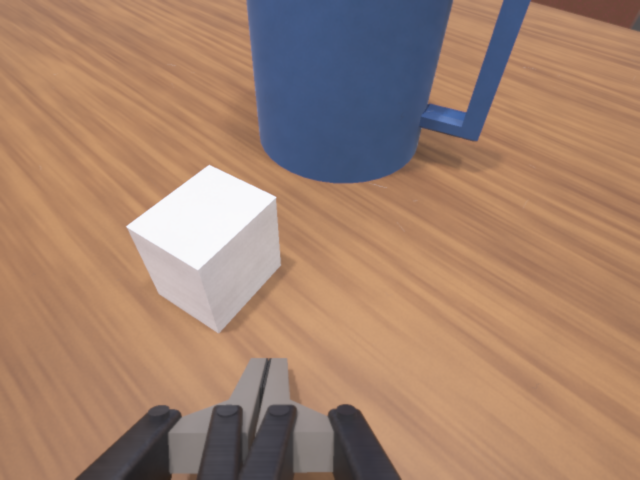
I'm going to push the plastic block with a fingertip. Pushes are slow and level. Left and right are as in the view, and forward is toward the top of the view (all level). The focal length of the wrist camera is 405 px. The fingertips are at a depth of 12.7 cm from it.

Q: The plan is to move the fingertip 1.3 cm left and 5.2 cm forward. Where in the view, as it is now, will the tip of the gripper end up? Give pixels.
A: (248, 244)

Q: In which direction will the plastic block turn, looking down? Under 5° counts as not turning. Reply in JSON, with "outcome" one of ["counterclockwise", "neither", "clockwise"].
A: {"outcome": "counterclockwise"}

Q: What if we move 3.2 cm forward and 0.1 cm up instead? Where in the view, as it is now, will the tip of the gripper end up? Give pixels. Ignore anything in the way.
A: (276, 285)

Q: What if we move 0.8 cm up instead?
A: (267, 360)
